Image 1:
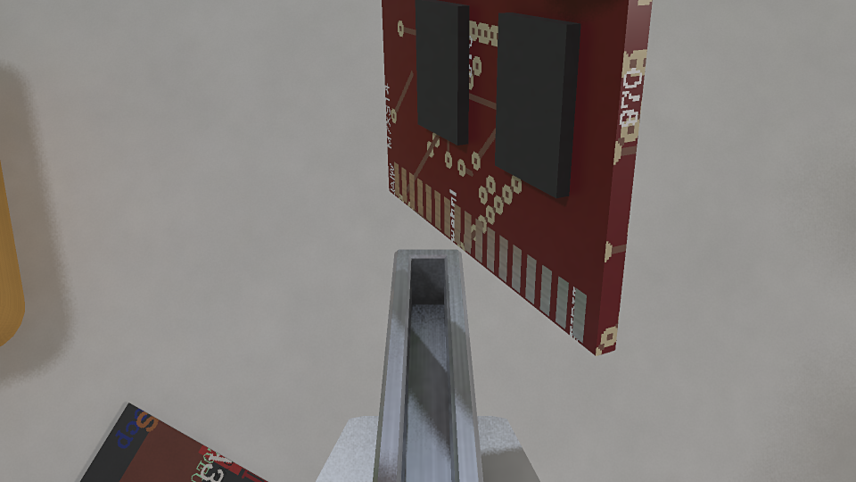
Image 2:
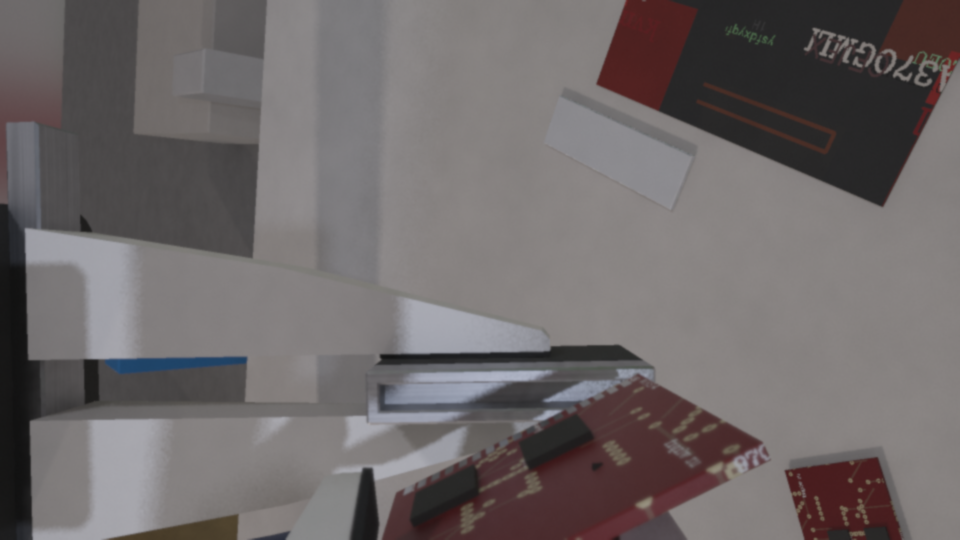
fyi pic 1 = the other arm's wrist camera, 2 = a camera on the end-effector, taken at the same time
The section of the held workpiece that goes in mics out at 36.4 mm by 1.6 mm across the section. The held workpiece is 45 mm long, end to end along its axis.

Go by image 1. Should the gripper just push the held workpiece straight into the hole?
Not yet. Tilt the held workpiece's back end 2.2° nearer to the camera, pivoting on its leading end. Roll it 24.7° clockwise, as seen from its back end. Shift the held workpiece 0.0041 m to the left and 0.0012 m nearer to the camera. Then slide it straight in.
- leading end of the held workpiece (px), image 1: [474, 253]
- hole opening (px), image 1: [427, 351]
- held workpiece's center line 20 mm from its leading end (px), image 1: [477, 14]
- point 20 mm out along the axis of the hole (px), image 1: [427, 142]
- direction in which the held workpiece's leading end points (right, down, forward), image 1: [0.02, 0.92, 0.40]
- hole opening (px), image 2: [510, 395]
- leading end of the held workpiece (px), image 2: [520, 437]
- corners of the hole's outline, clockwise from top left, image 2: [379, 385], [642, 380], [642, 406], [379, 411]
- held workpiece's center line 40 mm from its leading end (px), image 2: [554, 534]
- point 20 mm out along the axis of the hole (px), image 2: [513, 423]
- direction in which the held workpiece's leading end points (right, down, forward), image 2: [-0.02, 0.01, 1.00]
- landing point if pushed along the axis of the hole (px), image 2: [518, 423]
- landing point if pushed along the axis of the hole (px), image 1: [471, 344]
